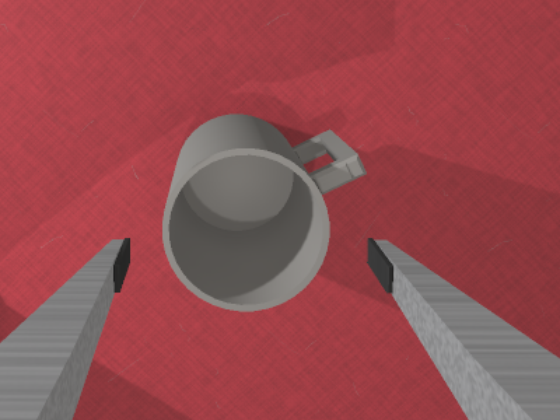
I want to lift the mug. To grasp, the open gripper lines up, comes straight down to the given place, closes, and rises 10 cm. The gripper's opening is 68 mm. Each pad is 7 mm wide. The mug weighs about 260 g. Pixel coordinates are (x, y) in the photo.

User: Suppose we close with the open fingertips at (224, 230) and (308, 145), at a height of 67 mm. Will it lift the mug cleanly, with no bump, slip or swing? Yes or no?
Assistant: Yes
